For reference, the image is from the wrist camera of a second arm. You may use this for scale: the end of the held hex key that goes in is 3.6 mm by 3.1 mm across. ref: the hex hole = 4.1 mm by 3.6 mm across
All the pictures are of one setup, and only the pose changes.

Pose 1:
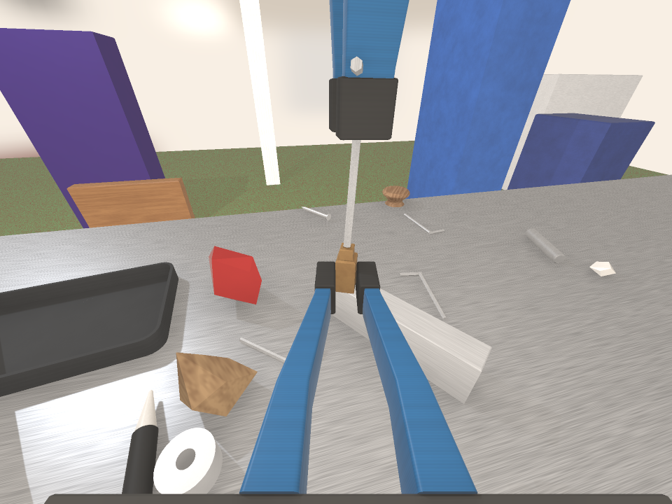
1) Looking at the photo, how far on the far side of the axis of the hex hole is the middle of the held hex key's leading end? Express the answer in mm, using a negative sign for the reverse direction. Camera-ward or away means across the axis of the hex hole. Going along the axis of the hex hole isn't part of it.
-1.8
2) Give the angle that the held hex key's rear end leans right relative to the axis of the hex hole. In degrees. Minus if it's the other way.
3
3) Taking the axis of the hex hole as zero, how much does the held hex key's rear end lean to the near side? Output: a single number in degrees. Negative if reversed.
-10

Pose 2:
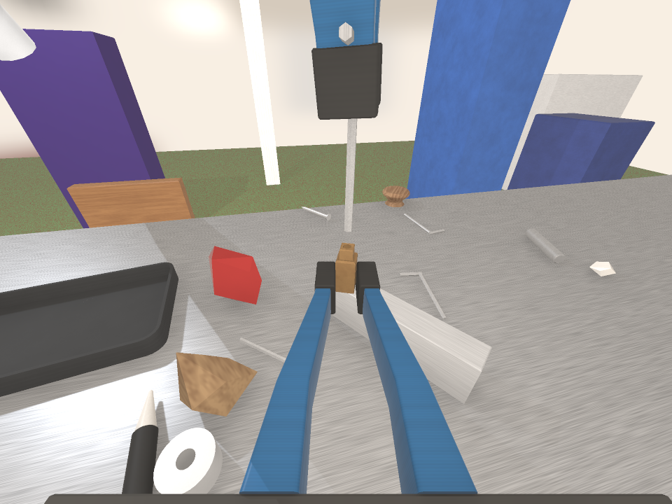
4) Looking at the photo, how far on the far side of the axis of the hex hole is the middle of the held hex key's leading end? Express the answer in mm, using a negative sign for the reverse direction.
-1.5
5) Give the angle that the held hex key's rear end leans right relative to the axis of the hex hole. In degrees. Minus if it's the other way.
0
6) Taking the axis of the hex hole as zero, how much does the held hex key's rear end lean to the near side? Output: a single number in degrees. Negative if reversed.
-2

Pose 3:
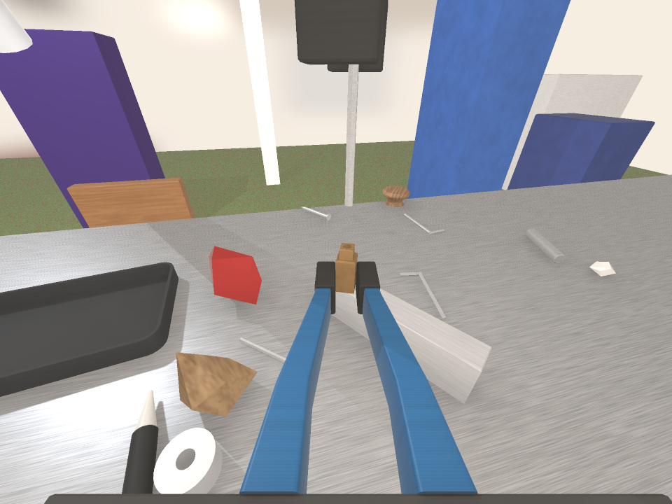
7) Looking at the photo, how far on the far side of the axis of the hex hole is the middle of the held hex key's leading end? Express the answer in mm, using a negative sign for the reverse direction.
0.0
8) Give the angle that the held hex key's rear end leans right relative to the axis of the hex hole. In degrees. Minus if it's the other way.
0
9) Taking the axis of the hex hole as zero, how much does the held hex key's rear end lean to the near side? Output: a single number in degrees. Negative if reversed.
0

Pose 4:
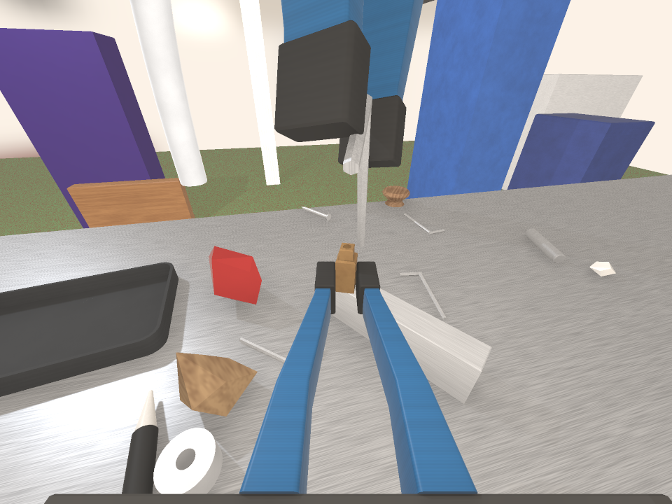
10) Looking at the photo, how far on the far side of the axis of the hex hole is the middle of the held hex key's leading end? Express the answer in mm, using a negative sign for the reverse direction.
-0.6
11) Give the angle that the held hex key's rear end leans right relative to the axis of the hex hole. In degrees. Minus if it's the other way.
-2
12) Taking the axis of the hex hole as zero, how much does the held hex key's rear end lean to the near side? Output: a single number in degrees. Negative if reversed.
27

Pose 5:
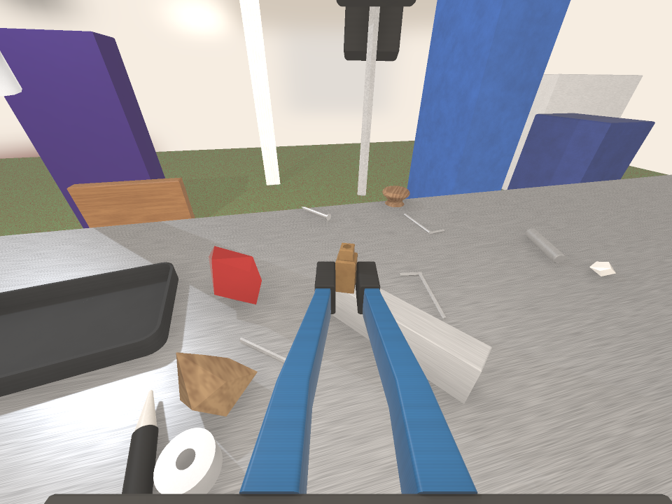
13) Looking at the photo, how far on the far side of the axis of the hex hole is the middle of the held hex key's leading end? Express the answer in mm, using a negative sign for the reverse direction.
-7.6
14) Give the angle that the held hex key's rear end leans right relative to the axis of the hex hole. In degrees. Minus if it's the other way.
1
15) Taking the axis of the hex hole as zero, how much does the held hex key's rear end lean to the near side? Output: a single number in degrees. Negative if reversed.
-14

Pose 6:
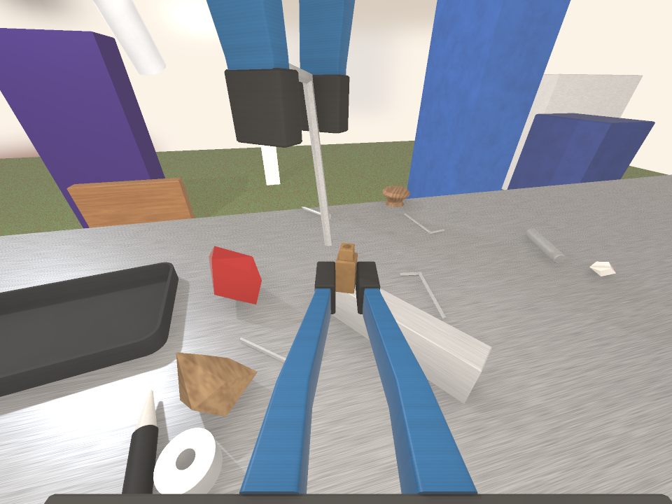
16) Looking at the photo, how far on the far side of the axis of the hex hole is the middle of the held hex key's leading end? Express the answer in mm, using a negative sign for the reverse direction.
-1.5
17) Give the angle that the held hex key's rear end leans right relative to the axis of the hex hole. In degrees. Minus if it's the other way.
-6
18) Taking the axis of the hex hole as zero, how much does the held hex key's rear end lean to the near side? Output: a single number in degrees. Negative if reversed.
-4

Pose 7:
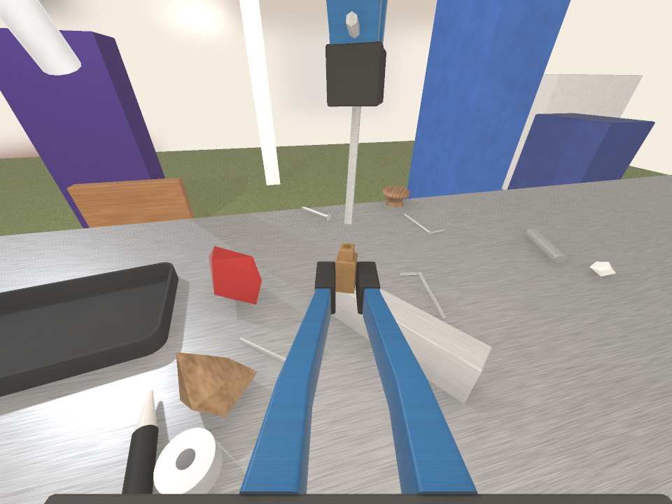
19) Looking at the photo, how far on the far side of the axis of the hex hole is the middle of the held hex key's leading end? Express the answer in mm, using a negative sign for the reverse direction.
0.2
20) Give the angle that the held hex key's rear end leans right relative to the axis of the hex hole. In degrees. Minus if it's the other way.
2
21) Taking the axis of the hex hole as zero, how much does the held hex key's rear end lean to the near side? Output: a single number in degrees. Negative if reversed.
-15

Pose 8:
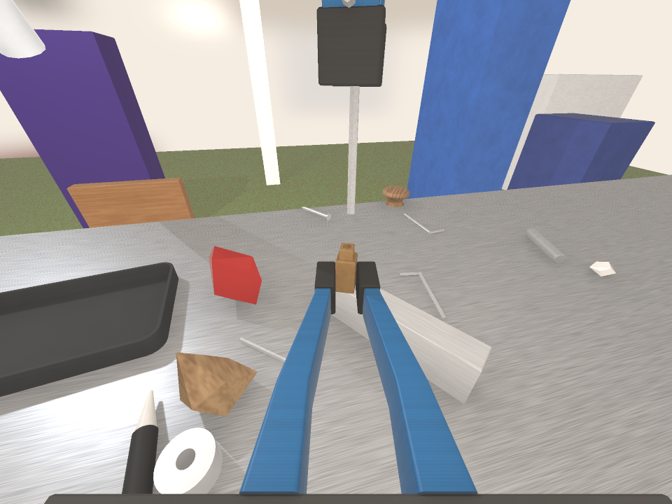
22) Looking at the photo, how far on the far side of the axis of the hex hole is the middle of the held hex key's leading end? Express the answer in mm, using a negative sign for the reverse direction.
0.5
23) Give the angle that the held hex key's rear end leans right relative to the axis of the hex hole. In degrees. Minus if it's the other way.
-1
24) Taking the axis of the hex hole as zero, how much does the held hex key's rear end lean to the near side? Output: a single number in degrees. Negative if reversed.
-7
